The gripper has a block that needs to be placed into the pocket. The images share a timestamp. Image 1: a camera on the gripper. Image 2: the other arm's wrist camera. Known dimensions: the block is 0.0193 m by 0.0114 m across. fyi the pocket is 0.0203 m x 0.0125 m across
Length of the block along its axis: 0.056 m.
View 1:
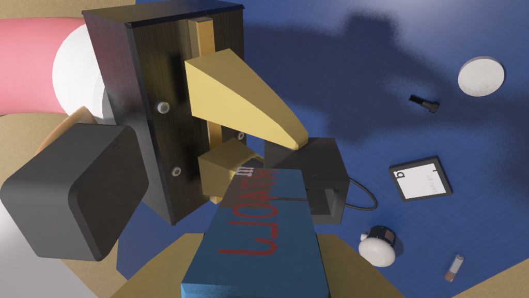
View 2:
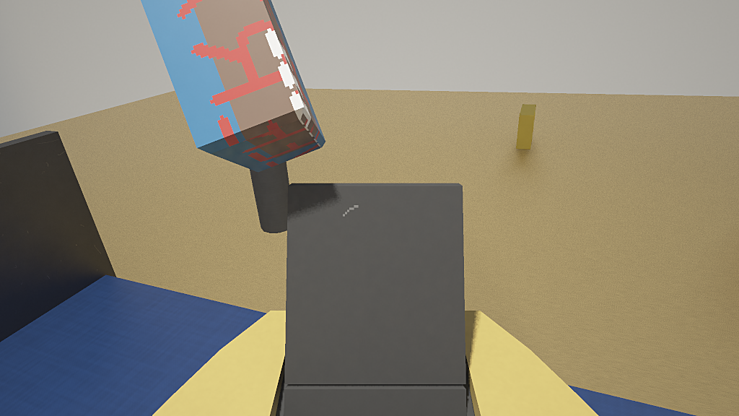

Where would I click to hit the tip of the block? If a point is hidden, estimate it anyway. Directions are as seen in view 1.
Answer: (268,185)
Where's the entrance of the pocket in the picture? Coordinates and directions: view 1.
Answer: (304,204)
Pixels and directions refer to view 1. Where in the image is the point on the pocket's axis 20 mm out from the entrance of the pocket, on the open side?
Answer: (312,253)
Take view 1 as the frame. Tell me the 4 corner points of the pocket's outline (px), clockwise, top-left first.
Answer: (276,190), (336,190), (331,217), (275,216)
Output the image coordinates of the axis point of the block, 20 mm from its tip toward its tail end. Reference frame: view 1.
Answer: (265,212)
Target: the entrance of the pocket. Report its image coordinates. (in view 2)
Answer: (375,195)
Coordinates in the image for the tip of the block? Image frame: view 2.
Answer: (275,150)
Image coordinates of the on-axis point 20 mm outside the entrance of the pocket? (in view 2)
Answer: (375,68)
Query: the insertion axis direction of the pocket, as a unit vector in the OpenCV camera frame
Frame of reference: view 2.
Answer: [0.00, 1.00, -0.08]
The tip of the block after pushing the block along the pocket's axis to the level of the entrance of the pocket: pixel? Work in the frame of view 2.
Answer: (275,184)
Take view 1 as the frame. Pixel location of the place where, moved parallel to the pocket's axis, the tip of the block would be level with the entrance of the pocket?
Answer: (268,176)
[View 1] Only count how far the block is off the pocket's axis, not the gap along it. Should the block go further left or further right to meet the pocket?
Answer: right
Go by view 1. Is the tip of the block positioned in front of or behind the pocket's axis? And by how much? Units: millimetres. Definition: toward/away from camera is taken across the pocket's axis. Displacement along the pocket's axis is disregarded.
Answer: 14 mm in front
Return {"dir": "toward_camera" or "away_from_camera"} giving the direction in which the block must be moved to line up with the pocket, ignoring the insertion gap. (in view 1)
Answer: {"dir": "away_from_camera"}
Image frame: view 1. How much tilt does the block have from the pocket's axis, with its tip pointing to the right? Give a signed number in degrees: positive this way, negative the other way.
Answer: 1
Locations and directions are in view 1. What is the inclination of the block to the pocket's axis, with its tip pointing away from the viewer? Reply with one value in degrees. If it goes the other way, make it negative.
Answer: 21
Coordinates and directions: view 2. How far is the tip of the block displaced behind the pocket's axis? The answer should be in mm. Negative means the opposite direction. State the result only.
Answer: -11
